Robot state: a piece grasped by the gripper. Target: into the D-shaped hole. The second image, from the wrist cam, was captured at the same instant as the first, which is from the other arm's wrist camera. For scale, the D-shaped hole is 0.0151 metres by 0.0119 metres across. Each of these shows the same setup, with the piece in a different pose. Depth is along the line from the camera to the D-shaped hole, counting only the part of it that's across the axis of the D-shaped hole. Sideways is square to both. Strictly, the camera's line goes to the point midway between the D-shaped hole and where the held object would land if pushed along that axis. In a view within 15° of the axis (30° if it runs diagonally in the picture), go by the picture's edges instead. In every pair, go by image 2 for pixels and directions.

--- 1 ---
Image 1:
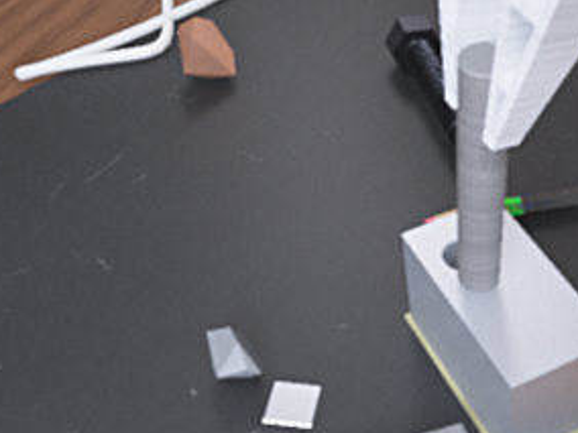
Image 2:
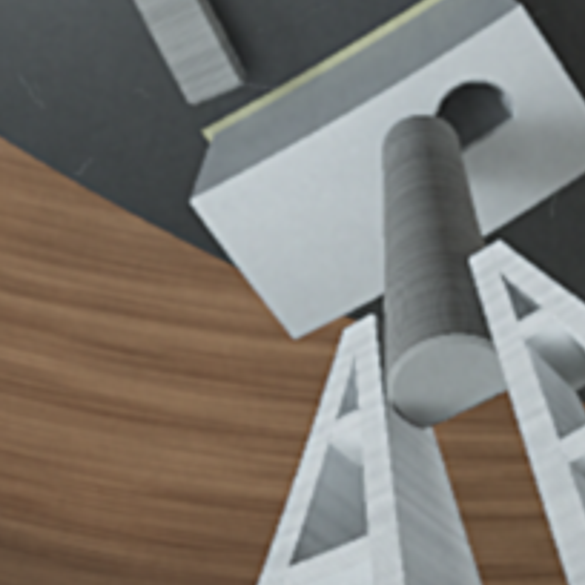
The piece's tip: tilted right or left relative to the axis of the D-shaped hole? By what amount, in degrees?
Right, 3.3°

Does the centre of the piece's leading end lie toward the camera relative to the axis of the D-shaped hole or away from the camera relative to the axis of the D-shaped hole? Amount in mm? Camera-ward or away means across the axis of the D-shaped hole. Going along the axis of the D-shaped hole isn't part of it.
Away, 1 mm

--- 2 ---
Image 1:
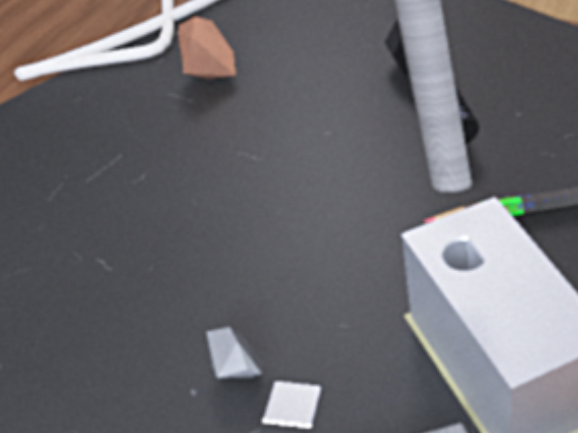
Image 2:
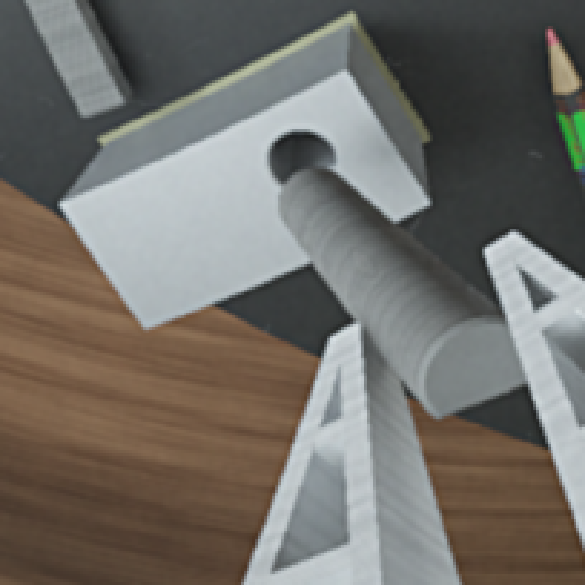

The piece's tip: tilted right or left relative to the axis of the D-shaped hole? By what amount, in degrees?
Left, 14.1°

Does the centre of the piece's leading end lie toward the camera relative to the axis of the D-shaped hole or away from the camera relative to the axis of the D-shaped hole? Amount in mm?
Toward, 3 mm

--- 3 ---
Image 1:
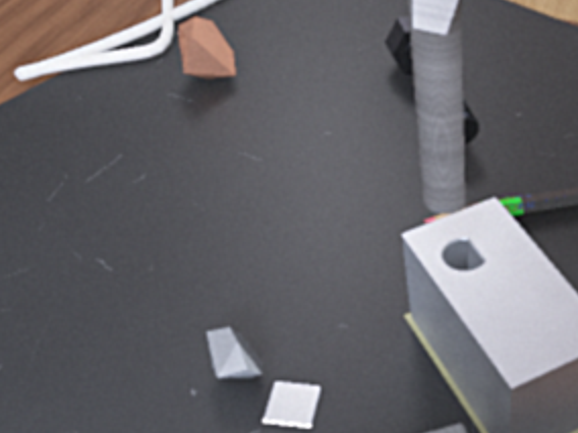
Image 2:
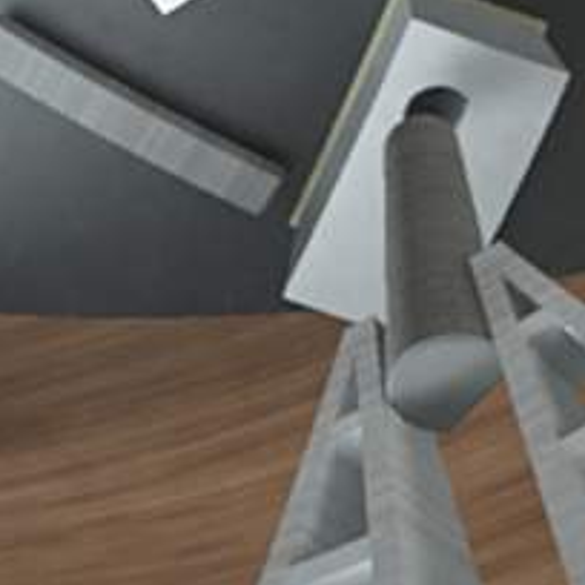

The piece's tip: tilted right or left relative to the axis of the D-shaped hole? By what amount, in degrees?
Left, 0.1°

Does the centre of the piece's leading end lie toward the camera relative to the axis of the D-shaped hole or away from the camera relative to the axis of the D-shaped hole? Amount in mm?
Toward, 3 mm

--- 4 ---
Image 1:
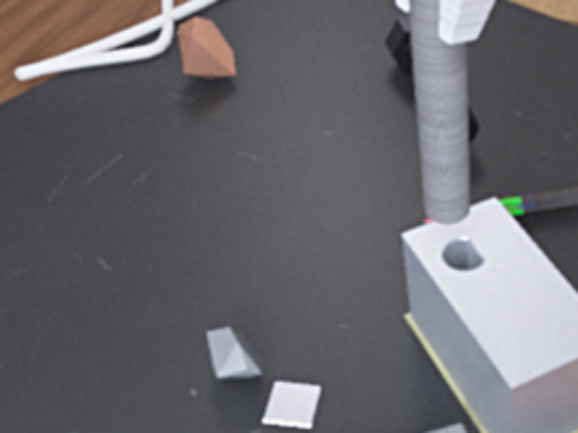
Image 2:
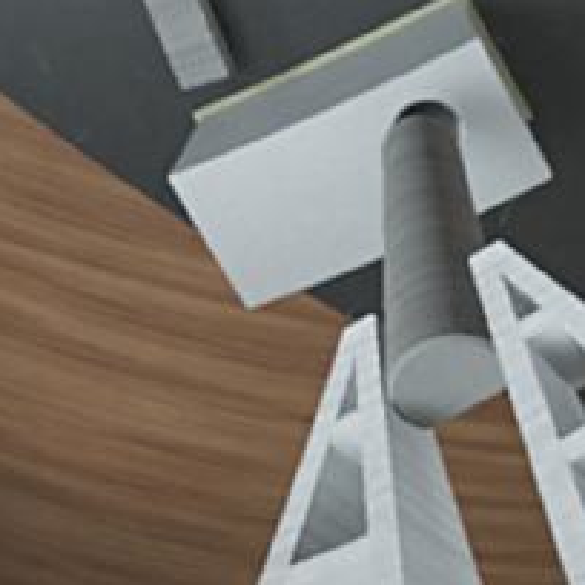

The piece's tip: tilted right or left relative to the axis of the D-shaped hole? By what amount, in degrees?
0.0°

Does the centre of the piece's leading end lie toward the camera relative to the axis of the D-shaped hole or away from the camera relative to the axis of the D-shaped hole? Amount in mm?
Toward, 5 mm

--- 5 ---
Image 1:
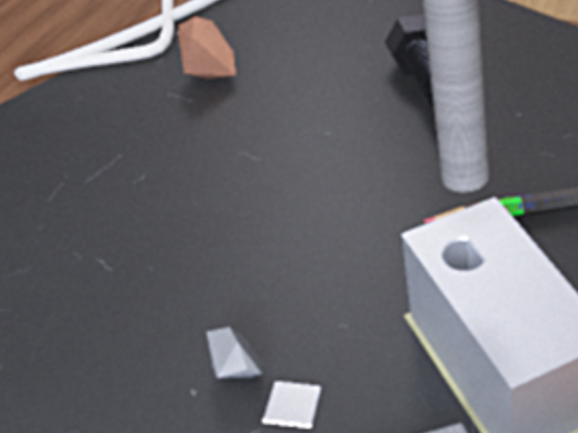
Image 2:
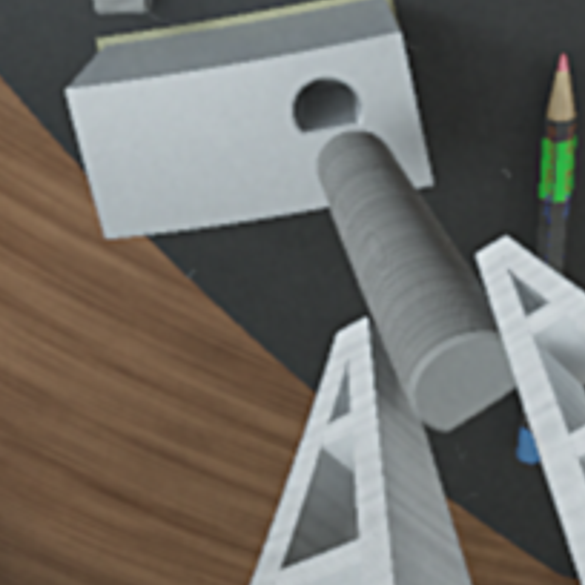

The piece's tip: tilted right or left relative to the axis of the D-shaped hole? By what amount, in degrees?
Left, 6.2°

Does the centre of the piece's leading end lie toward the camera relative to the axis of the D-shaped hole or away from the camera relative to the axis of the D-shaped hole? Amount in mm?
Away, 3 mm
